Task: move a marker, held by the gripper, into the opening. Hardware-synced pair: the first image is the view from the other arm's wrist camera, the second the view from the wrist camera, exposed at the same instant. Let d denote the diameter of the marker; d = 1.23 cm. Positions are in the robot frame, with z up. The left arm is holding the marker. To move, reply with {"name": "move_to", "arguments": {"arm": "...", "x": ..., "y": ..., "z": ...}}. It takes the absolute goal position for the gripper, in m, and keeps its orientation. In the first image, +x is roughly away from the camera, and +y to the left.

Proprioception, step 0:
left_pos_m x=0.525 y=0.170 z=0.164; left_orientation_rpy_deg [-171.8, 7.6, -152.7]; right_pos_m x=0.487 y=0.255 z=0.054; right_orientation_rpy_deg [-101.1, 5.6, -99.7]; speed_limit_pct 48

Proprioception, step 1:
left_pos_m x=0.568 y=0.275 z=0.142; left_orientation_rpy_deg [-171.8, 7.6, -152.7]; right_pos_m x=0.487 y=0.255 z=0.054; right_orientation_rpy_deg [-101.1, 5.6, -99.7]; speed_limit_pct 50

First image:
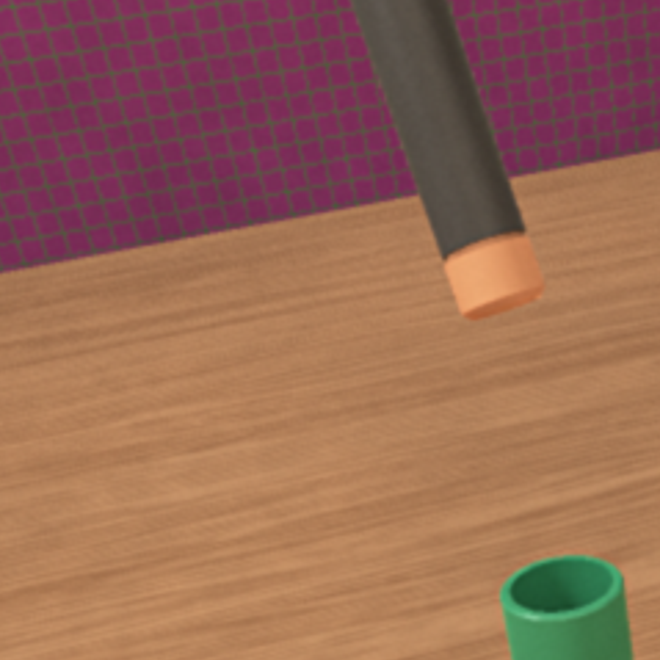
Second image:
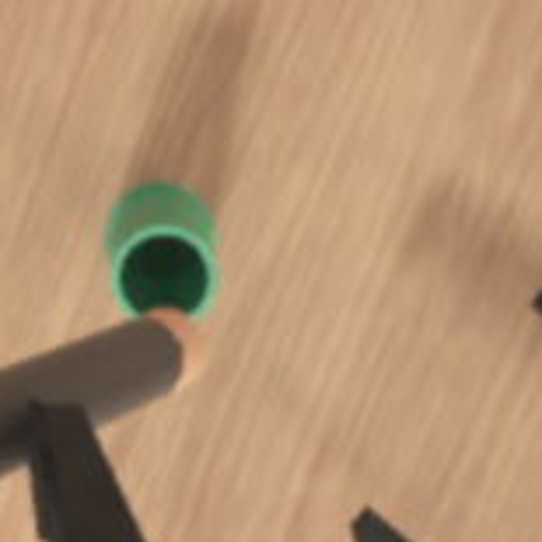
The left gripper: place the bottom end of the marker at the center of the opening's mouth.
{"name": "move_to", "arguments": {"arm": "left", "x": 0.569, "y": 0.273, "z": 0.097}}
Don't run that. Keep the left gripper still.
{"name": "move_to", "arguments": {"arm": "left", "x": 0.568, "y": 0.275, "z": 0.142}}
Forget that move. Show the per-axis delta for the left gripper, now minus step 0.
x=0.043 y=0.105 z=-0.022
